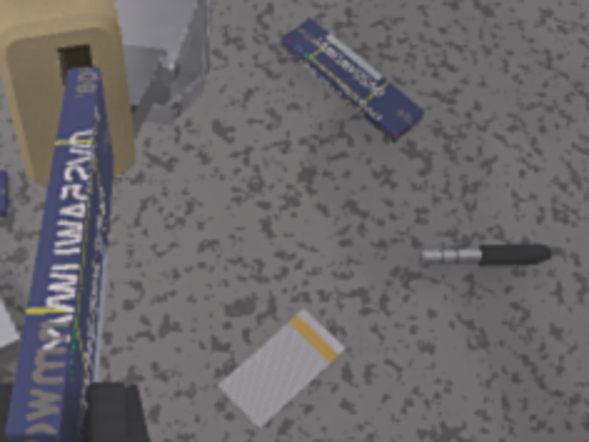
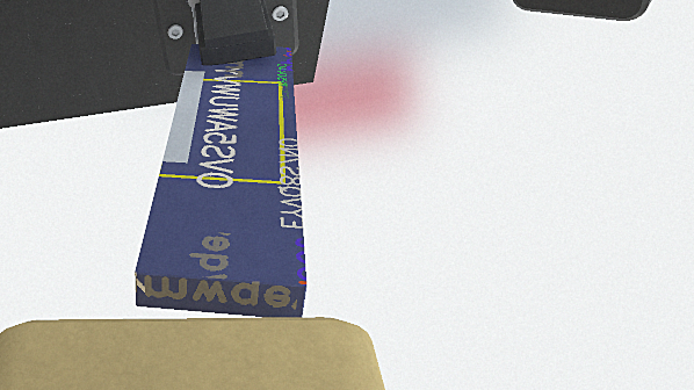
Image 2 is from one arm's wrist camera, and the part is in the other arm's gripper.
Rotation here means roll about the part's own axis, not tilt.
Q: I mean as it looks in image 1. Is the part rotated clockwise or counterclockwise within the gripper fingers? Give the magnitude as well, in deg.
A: 9° counterclockwise

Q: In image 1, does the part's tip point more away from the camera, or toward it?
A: away
